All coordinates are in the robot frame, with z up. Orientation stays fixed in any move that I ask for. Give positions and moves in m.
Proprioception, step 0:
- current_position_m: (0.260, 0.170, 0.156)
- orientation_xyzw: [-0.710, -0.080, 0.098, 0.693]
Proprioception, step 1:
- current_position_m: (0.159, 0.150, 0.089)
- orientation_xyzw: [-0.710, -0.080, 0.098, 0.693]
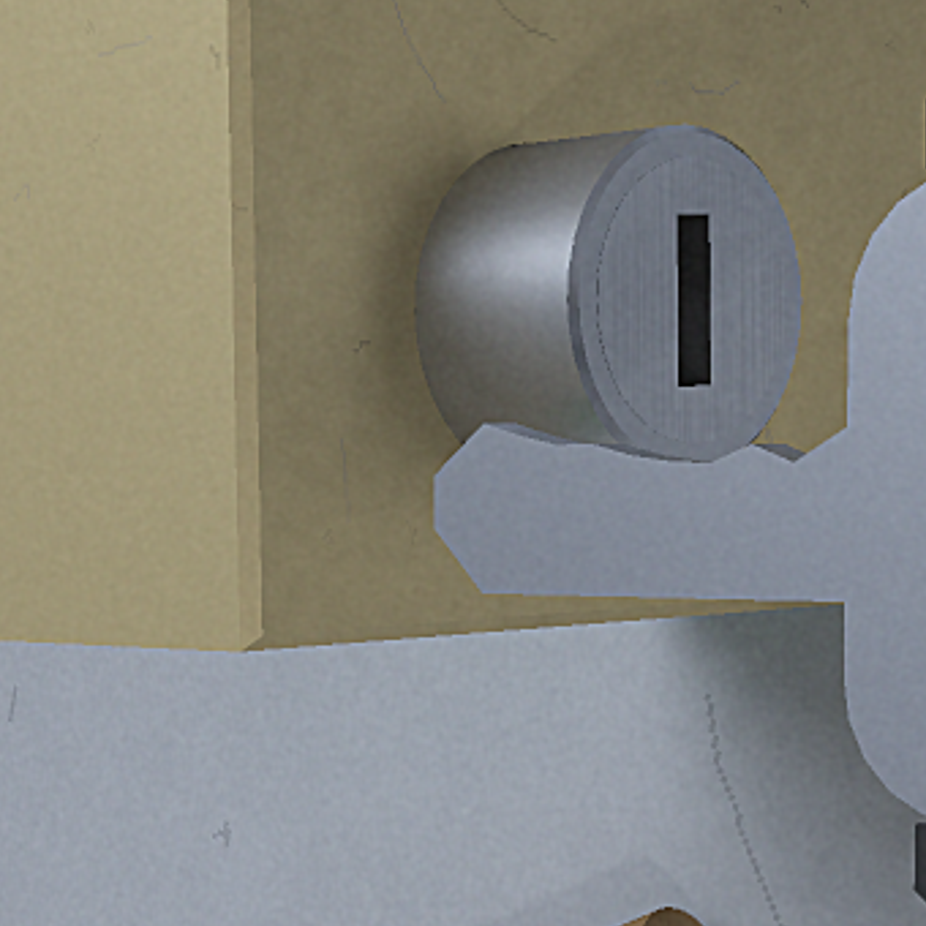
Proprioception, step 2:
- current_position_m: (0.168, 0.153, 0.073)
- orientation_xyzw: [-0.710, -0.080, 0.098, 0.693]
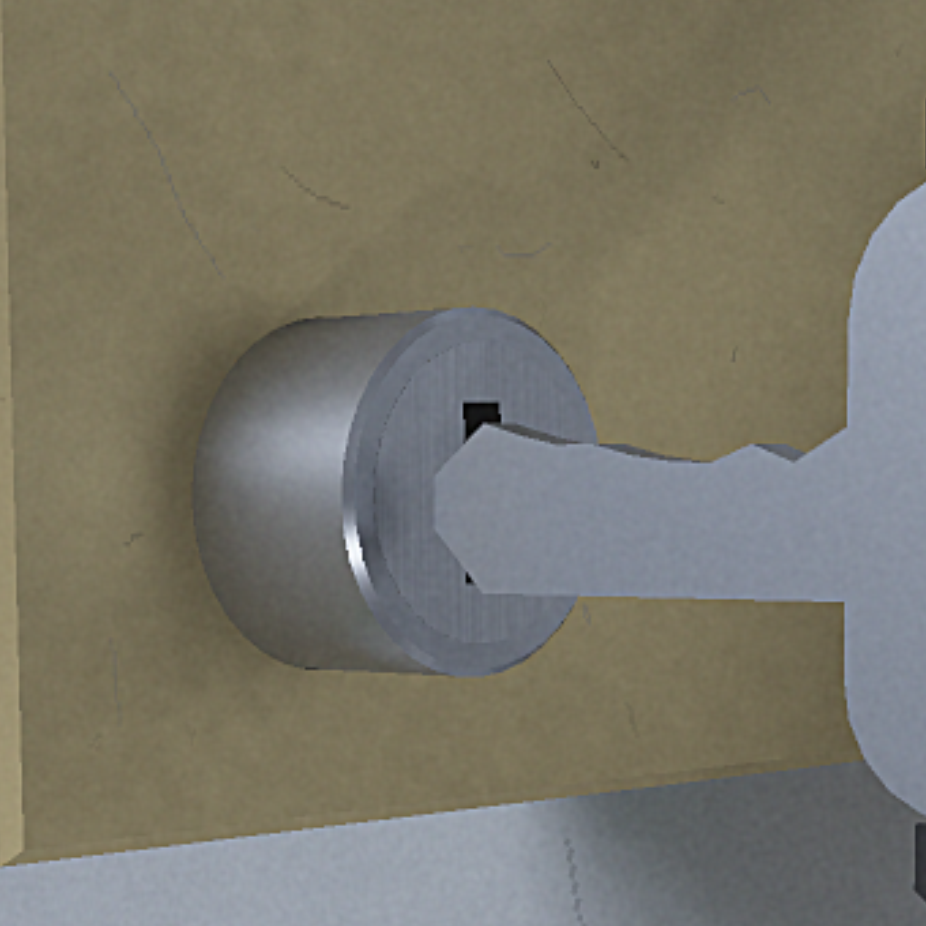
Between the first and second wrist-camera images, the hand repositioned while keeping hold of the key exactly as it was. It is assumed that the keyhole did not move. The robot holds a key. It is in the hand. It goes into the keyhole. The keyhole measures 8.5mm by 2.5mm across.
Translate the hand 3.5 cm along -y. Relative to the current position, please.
(0.000, -0.035, 0.000)

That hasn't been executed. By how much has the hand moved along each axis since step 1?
(0.009, 0.003, -0.016)

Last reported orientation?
[-0.710, -0.080, 0.098, 0.693]
